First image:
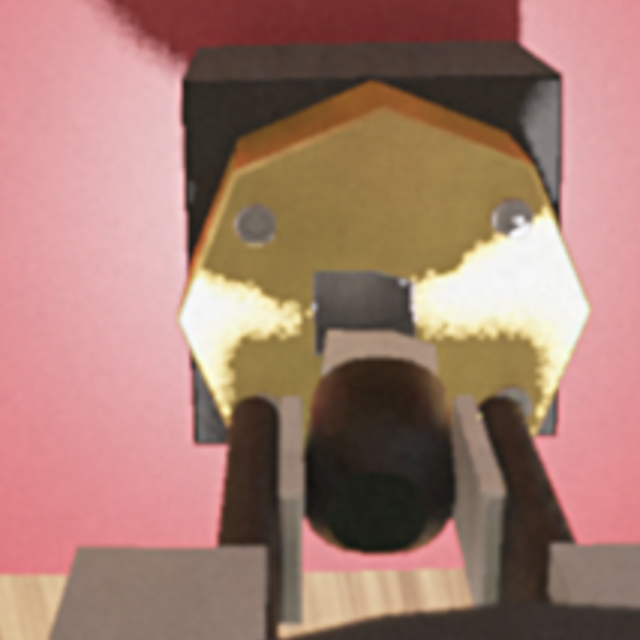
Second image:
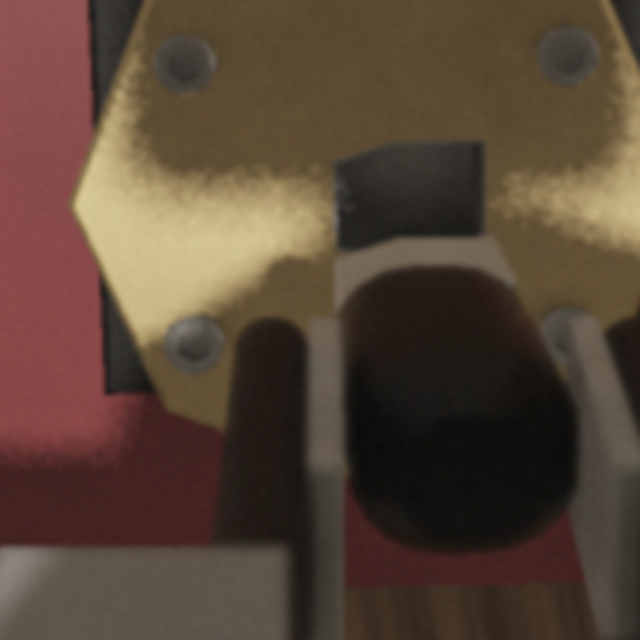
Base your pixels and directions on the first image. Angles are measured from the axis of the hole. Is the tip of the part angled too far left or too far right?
Too far right
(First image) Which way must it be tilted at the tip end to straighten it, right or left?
left
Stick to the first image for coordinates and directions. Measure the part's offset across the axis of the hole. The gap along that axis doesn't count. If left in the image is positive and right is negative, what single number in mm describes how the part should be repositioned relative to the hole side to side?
+0.8 mm
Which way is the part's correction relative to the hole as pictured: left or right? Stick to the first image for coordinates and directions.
Left
